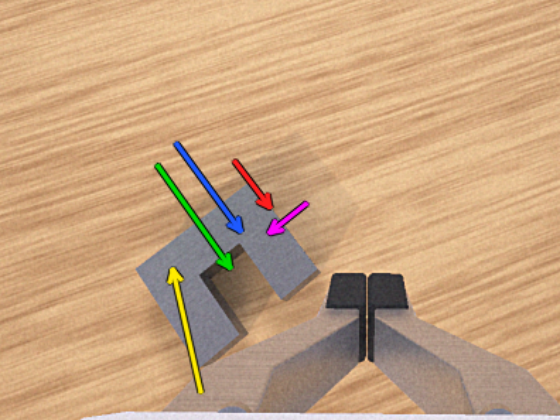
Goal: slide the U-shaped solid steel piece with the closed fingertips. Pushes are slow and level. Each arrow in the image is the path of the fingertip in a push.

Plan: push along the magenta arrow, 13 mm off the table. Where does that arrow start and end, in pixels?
From (306, 203) to (269, 232)

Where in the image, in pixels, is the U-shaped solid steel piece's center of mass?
(228, 266)

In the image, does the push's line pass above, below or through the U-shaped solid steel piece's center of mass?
Through it

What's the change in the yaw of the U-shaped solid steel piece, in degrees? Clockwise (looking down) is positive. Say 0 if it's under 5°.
0
